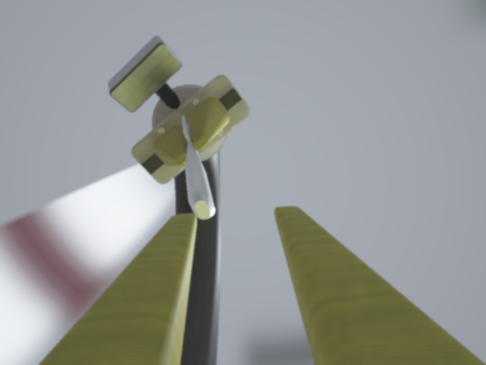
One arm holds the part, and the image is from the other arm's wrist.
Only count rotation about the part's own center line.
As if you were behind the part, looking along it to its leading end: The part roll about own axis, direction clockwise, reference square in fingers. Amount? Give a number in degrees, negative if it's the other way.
-18

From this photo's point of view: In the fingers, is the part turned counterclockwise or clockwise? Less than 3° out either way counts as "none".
Clockwise
